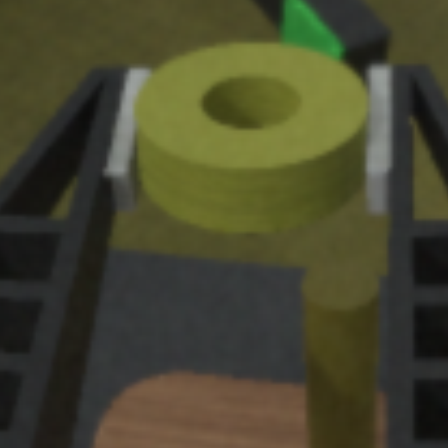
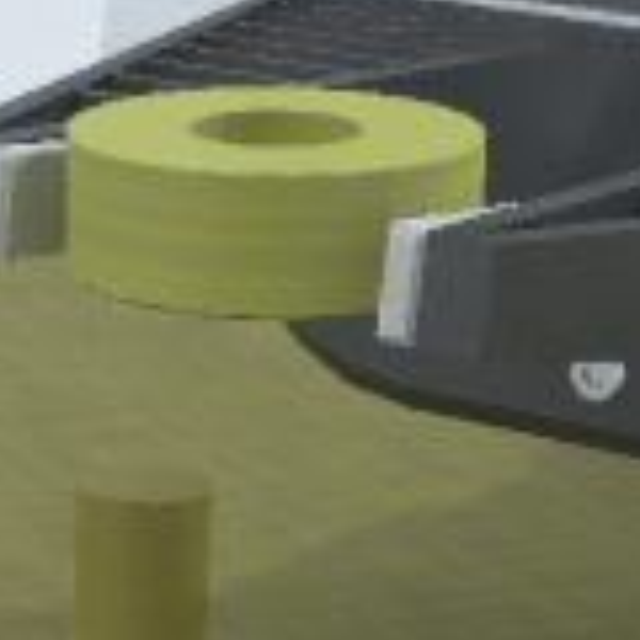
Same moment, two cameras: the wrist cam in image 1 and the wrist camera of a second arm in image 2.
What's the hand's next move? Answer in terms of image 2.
Tilt the held spacer's back end 3 degrees further from the camera, pivoting on its bottom. Move the held spacer 6 mm to the left and 5 mm further from the camera. Then slide it straight on.
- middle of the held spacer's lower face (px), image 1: [253, 166]
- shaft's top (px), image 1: [340, 283]
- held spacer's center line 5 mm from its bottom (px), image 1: [251, 122]
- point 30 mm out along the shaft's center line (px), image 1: [338, 31]
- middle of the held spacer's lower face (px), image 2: [273, 266]
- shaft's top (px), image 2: [144, 483]
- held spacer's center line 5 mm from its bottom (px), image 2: [274, 172]
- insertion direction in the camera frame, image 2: [-0.02, 0.98, 0.20]
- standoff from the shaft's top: 14 mm
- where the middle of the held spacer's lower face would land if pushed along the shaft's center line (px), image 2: [262, 515]
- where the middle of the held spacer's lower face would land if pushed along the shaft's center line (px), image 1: [258, 271]
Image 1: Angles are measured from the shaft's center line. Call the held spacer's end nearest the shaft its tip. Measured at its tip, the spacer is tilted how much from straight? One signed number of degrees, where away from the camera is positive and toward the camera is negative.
-3°
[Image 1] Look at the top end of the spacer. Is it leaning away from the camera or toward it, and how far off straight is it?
Away from the camera, 3 degrees
